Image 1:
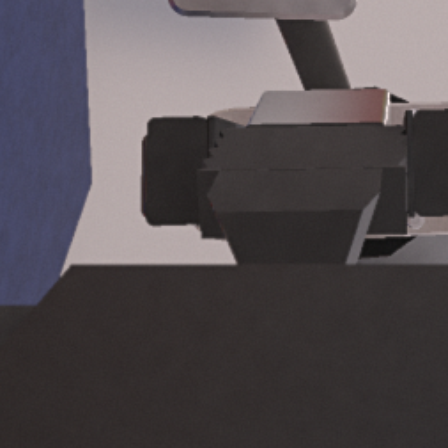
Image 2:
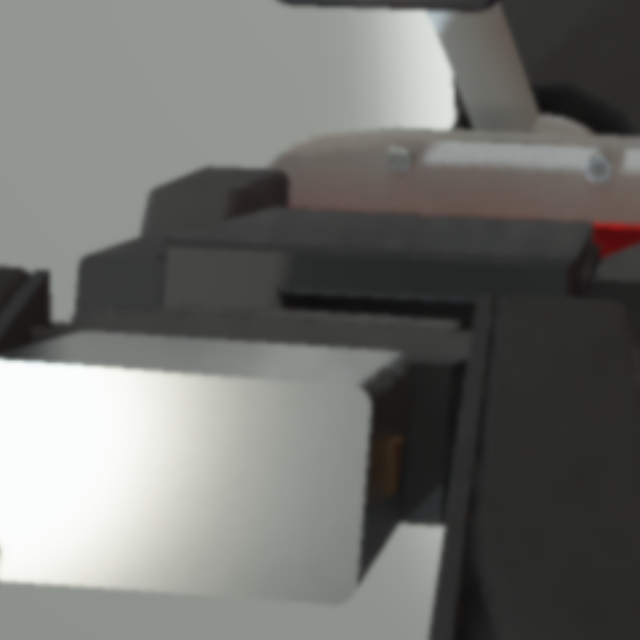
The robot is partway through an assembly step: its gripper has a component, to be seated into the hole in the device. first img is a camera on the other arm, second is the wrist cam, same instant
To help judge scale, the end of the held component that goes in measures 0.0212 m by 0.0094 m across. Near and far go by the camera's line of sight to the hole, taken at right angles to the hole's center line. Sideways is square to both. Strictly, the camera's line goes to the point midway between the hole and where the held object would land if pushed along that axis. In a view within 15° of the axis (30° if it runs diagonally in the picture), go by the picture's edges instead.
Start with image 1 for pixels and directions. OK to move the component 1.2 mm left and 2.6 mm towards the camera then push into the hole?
No. That move goes the wrong way. Tilt the component's rear end 2 degrees right and 2 degrees away from the camera, pivoting on its tip. Shift the component 1.2 mm left and 2.6 mm away from the camera. Then guide it straight in.
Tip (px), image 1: [291, 241]
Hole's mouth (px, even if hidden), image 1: [238, 347]
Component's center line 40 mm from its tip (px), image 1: [324, 127]
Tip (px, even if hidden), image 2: [322, 373]
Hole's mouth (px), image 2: [396, 355]
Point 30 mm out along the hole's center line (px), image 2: [326, 423]
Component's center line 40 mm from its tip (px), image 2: [174, 465]
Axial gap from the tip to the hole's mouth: 21.9 mm
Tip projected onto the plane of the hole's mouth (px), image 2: [374, 331]
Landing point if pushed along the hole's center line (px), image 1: [258, 329]
